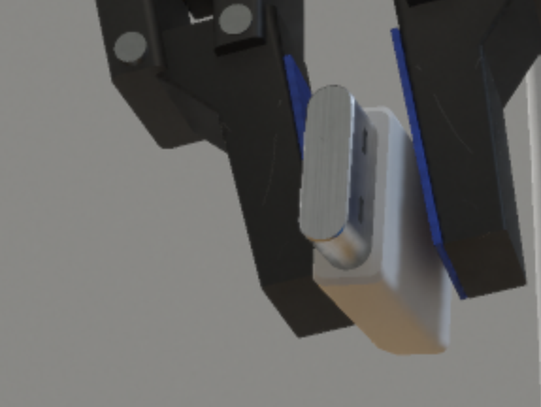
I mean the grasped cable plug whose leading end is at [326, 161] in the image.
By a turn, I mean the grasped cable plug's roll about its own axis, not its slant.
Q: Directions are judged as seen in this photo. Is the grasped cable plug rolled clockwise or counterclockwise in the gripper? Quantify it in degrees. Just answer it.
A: 13.2 degrees clockwise
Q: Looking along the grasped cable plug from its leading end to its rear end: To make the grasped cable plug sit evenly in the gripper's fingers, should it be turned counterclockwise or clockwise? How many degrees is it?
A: 13.2 degrees counterclockwise
